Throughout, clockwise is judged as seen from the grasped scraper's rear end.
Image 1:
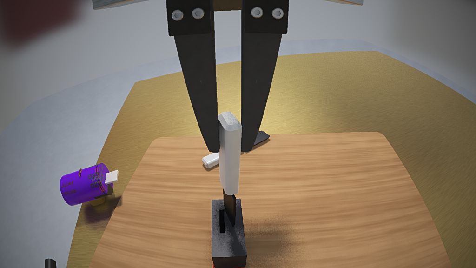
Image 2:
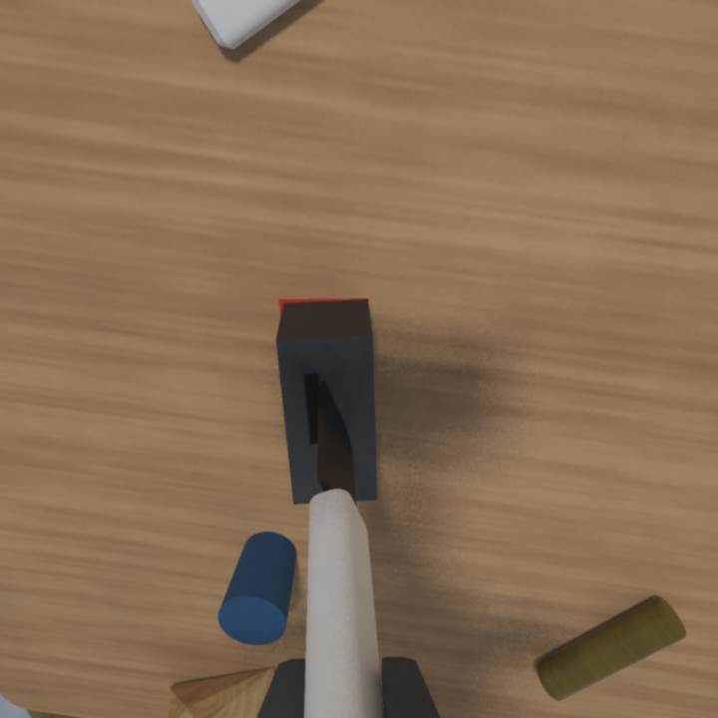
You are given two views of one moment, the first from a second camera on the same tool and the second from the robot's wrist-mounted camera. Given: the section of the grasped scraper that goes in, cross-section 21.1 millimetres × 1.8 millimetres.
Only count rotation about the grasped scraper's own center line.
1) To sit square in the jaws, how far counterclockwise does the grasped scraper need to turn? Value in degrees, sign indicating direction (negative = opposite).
-20

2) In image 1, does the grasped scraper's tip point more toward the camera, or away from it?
away
